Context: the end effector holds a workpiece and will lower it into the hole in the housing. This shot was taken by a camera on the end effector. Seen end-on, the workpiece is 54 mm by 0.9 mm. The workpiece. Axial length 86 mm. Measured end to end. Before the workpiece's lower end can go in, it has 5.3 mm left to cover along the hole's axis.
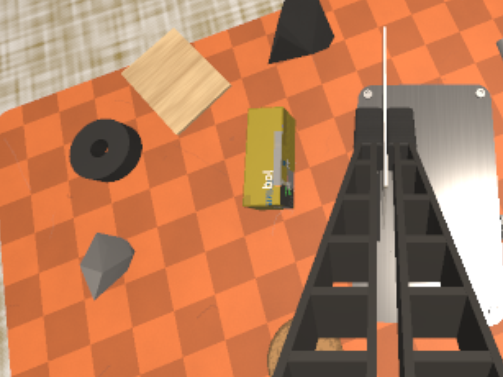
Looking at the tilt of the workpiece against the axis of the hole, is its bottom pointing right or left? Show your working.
Bottom at [382, 171]
50 mm back along its center line: [383, 137]
If it were straight, that would be at [375, 151]
The difference has a component of 8.4 px right
At about 2.6 px/mm, that's 8.4 / 2.6 = 3.2 mm
Its top leans asin(3.2 / 50) = 4° that way, so its bottom points left
=> left

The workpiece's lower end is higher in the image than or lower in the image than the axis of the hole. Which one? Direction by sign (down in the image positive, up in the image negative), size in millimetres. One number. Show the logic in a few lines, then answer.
Bottom at [382, 171], hole at [378, 182]
Gap along the axis ≈ 5.3 mm
Pushed straight in, it lands at [383, 173]
Its miss has a component of 9.2 px up in the image
Scale that way ≈ 2.03 px/mm
Offset = 9.2 / 2.03 = 4.5 mm
=> -4.5

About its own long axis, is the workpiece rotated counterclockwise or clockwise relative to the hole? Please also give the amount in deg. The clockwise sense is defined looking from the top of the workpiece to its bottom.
counterclockwise, 1 degree

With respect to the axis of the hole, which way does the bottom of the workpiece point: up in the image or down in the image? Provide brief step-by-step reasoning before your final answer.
Bottom at [382, 171]
50 mm back along its center line: [383, 137]
If it were straight, that would be at [375, 151]
The difference has a component of 14.0 px up in the image
At about 2.57 px/mm, that's 14.0 / 2.57 = 5.4 mm
Its top leans asin(5.4 / 50) = 6° that way, so its bottom points down in the image
=> down

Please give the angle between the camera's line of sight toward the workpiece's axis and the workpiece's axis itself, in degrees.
15 degrees

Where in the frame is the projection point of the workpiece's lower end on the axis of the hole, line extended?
[378, 181]
